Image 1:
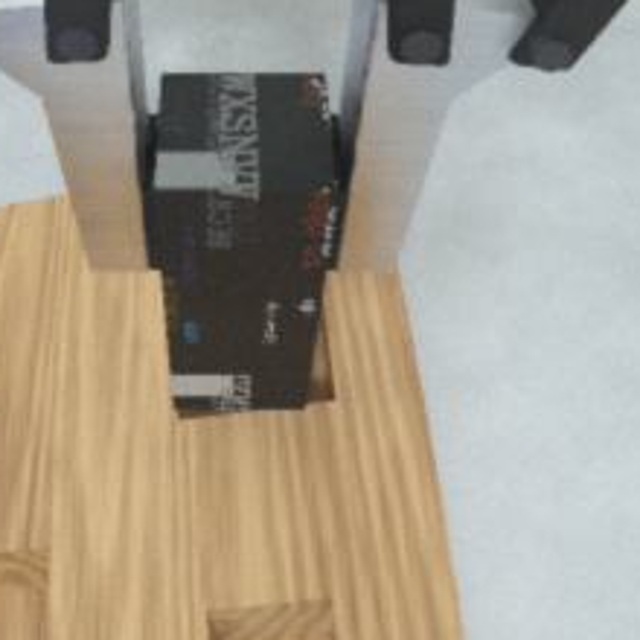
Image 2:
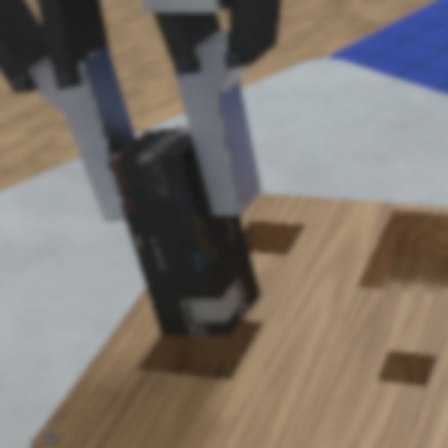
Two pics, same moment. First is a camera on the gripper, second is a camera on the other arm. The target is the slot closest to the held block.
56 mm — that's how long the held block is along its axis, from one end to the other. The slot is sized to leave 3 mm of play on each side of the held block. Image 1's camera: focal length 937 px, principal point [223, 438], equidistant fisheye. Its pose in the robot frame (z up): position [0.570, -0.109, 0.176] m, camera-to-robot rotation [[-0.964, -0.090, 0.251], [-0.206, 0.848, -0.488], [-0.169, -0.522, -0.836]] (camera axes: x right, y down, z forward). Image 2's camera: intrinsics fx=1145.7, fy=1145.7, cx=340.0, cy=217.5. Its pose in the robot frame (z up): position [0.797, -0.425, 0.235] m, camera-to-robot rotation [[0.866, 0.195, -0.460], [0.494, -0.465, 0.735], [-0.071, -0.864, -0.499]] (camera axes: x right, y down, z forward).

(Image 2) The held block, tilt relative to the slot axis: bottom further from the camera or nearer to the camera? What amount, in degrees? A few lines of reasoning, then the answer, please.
Bottom at [212, 316]
50 mm back along its center line: [168, 162]
If it were straight, that would be at [189, 168]
The difference has a component of 11.6 px further from the camera
At about 1.59 px/mm, that's 11.6 / 1.59 = 7.3 mm
Its upper end leans asin(7.3 / 50) = 8° that way, so its bottom points nearer to the camera
=> 8° nearer
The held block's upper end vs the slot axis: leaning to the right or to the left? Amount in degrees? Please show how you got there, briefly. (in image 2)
Bottom at [212, 316]
50 mm back along its center line: [168, 162]
If it were straight, that would be at [189, 168]
The difference has a component of 20.2 px to the left
At about 3.59 px/mm, that's 20.2 / 3.59 = 5.6 mm
Its upper end leans asin(5.6 / 50) = 6° that way, so its bottom points to the right
=> 6° left
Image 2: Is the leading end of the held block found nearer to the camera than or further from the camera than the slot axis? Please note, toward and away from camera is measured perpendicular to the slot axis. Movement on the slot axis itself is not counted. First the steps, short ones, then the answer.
Image 2: bottom at [212, 316], slot at [202, 345]
Image 1: bottom at [239, 354], slot at [251, 347]
Let g be the gap along the axis, d the offset away from image 2's camera, and s the offset to the right in image 2
s ≈ 4.4 mm
In image 2 it looks 7.9 mm out along the axis: 0.82 g + 0.58 d = 7.9
In image 1 it looks -0.8 mm out along the axis: 0.62 g - 0.74 d - 0.25 s = -0.8
Solving: g = 6.2 mm, d = 4.8 mm
=> Further
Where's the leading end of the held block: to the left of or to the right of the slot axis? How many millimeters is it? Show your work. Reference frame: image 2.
Bottom at [212, 316], slot at [202, 345]
Gap along the axis ≈ 6.3 mm
Pushed straight in, it lands at [215, 333]
Its miss has a component of 14.6 px to the right
Scale that way ≈ 3.36 px/mm
Offset = 14.6 / 3.36 = 4.3 mm
=> 4.3 mm right
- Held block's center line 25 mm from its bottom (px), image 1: [241, 269]
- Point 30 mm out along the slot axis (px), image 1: [225, 239]
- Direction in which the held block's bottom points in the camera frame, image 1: [0.00, 0.46, 0.89]
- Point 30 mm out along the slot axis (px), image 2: [188, 260]
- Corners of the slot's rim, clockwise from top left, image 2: [175, 312], [264, 321], [231, 380], [137, 369]
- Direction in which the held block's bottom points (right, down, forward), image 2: [0.21, 0.90, 0.38]
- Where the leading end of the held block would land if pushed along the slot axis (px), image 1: [244, 374]
